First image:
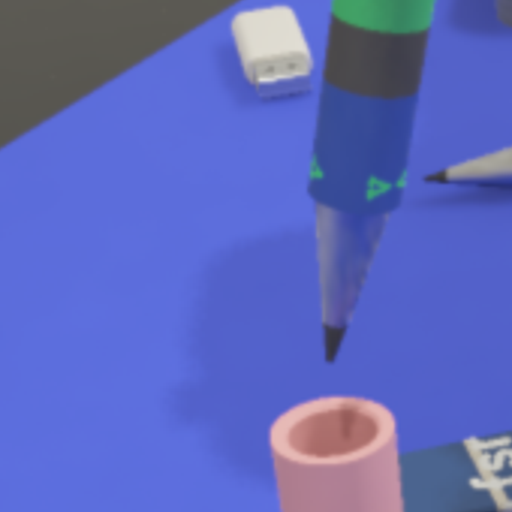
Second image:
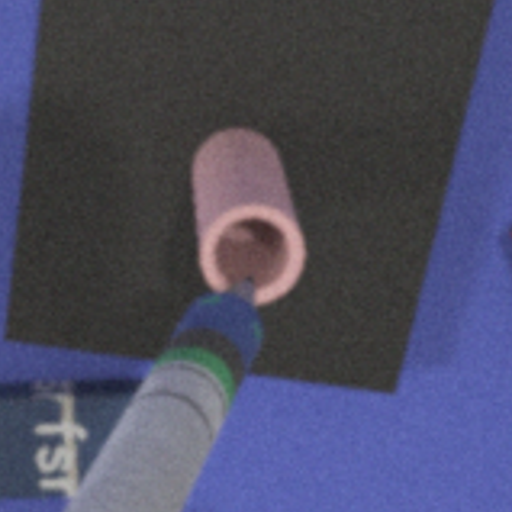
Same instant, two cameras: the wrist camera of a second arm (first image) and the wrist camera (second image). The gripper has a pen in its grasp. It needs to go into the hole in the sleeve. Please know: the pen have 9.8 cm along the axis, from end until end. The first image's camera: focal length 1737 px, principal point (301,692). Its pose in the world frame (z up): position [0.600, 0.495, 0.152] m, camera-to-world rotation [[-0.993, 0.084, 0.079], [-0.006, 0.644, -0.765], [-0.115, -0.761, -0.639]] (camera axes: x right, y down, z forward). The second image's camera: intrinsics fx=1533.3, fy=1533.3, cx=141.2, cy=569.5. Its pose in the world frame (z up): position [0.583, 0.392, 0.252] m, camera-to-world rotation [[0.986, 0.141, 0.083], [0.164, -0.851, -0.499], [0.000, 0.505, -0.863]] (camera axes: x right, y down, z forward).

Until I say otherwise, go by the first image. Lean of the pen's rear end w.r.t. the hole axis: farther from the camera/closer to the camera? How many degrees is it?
farther, 1.5°
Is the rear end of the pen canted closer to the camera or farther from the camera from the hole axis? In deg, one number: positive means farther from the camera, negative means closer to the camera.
+1.5
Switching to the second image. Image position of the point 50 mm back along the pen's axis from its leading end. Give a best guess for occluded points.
(164,437)
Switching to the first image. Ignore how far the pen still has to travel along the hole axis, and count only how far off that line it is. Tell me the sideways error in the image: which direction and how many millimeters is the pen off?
Right, 0.7 mm
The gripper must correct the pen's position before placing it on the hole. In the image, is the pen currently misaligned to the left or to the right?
To the right
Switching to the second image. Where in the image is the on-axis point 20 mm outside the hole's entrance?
(262,308)
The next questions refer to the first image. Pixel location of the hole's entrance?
(332,430)
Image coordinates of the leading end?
(329,360)
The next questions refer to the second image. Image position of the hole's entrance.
(252,255)
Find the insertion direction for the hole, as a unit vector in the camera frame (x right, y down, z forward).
[0.00, -0.51, 0.86]
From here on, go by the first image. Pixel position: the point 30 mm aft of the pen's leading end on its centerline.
(370,86)
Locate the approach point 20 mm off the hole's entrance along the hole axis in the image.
(312,266)
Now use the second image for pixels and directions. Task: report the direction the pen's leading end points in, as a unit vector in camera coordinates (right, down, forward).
[0.24, -0.49, 0.84]
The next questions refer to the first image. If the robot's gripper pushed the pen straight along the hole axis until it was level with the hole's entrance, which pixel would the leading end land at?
(337,427)
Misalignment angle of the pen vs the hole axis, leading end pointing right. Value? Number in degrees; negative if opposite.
-13.8
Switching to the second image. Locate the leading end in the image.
(250,278)
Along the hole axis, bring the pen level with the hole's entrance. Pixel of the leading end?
(247,257)
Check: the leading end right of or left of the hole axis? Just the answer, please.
left
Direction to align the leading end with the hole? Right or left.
right
